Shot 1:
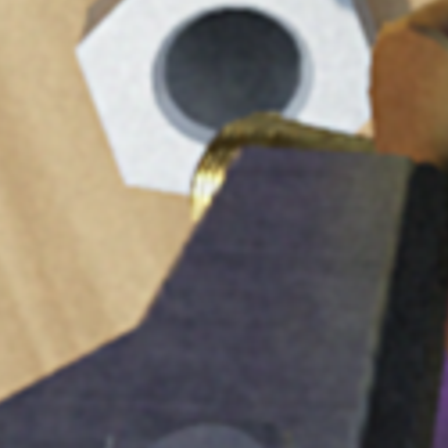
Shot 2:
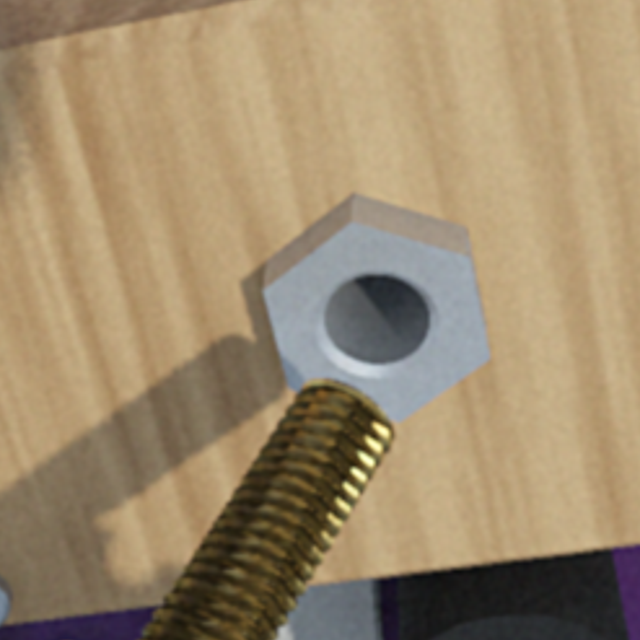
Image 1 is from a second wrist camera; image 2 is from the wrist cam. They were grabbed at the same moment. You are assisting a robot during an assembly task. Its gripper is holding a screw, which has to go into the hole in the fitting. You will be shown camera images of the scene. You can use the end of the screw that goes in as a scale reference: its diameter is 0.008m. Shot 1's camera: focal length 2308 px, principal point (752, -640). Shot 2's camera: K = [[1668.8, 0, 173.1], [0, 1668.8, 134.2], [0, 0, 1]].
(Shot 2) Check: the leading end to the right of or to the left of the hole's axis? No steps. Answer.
Left

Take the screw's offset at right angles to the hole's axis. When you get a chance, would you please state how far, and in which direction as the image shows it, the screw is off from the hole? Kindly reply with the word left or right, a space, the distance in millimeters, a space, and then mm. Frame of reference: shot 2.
left 2.0 mm

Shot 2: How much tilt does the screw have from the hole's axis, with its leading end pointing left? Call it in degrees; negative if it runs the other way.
-26

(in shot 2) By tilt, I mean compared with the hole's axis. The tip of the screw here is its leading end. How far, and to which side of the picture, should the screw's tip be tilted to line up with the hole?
26° to the left

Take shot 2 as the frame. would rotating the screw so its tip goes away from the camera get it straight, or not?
yes

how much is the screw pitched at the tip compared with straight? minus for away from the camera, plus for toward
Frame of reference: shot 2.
+23°
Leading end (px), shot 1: (254, 186)
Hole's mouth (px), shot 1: (232, 76)
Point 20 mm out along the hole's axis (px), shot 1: (206, 273)
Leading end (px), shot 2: (348, 412)
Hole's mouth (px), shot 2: (376, 325)
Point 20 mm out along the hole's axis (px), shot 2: (376, 478)
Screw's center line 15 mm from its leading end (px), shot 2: (246, 576)
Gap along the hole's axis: 12.2 mm
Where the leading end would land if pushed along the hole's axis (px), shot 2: (351, 323)
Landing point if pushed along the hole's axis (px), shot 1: (266, 72)

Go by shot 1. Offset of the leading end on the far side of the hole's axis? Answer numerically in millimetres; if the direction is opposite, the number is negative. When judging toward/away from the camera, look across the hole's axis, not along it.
-0.4

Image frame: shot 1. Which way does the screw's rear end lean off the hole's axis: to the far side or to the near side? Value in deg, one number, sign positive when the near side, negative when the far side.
27

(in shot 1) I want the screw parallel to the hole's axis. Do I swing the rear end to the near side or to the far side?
Far side
